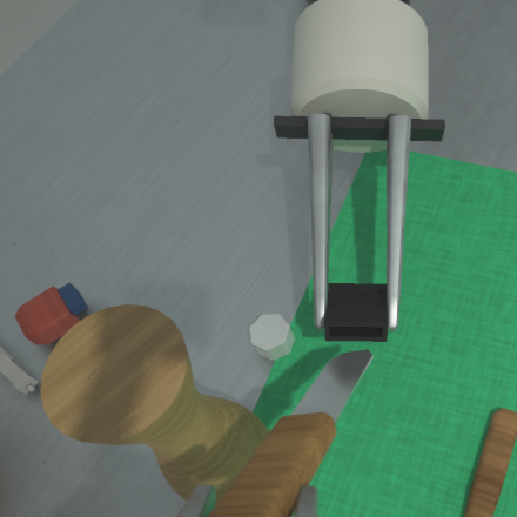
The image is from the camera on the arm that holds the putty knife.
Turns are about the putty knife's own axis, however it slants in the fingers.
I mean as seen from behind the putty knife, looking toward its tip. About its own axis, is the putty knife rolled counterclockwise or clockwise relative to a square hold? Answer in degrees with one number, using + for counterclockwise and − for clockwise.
14
